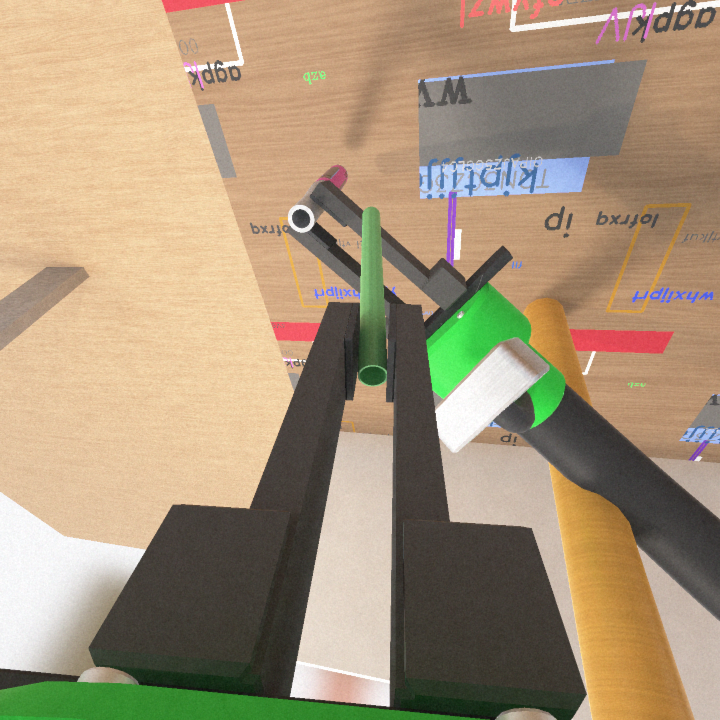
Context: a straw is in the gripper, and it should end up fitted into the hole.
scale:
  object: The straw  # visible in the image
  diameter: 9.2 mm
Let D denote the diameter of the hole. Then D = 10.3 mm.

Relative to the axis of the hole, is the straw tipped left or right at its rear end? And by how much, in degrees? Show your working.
Tip at (371, 215)
50 mm back along its center line: (371, 263)
If it were straight, that would be at (364, 243)
The difference has a component of 7.3 px right
At about 2.37 px/mm, that's 7.3 / 2.37 = 3.1 mm
Its rear end leans asin(3.1 / 50) = 4° that way, so its tip points left
Final answer: right, 4°
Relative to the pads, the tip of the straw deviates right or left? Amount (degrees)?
left, 3°
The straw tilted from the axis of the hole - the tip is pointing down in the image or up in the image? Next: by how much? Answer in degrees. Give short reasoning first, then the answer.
Tip at (371, 215)
50 mm back along its center line: (371, 263)
If it were straight, that would be at (364, 243)
The difference has a component of 20.7 px down in the image
At about 2.34 px/mm, that's 20.7 / 2.34 = 8.8 mm
Its rear end leans asin(8.8 / 50) = 10° that way, so its tip points up in the image
Final answer: up, 10°
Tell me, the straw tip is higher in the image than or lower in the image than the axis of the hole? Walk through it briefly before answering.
Tip at (371, 215), hole at (301, 218)
Gap along the axis ≈ 8.1 mm
Pushed straight in, it lands at (372, 211)
Its miss has a component of 8.3 px up in the image
Scale that way ≈ 1.91 px/mm
Offset = 8.3 / 1.91 = 4.3 mm
Final answer: higher
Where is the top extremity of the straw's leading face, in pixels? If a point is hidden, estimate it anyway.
(371, 206)
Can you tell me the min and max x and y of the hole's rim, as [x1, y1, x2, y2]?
[291, 209, 310, 228]
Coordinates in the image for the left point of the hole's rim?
(291, 218)
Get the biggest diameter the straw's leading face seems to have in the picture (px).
18 px
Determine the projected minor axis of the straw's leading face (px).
17 px
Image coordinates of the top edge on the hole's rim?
(300, 209)
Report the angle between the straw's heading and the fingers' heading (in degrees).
13°
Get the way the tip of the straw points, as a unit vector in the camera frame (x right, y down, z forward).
[0.02, -0.68, 0.74]
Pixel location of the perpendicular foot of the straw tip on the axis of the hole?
(297, 222)
